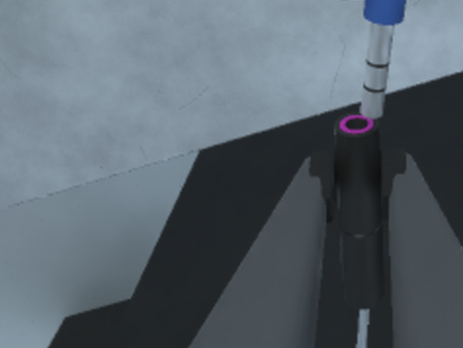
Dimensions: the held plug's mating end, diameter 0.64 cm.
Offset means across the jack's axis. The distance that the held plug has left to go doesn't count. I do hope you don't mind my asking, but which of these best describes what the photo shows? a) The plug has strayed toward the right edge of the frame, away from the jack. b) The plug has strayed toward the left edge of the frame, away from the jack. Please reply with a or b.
a
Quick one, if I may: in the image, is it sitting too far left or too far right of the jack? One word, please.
right
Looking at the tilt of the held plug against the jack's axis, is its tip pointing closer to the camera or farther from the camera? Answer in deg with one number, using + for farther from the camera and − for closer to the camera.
4
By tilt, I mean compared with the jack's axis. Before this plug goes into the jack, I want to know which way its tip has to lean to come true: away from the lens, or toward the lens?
Toward the lens
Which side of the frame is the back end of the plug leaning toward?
Right
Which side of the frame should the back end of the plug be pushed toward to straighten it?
Left
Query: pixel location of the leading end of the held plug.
(371, 114)
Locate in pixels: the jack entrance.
(356, 124)
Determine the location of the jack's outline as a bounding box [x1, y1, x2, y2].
[344, 117, 368, 130]
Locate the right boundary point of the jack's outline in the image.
(368, 123)
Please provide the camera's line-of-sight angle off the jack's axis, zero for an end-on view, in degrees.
59°
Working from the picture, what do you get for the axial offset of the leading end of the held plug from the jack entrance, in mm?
2.6 mm
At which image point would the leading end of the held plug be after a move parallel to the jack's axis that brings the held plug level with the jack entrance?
(371, 123)
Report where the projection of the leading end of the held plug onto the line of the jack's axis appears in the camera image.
(356, 115)
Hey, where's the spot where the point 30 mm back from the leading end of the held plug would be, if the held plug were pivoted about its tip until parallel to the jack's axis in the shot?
(367, 13)
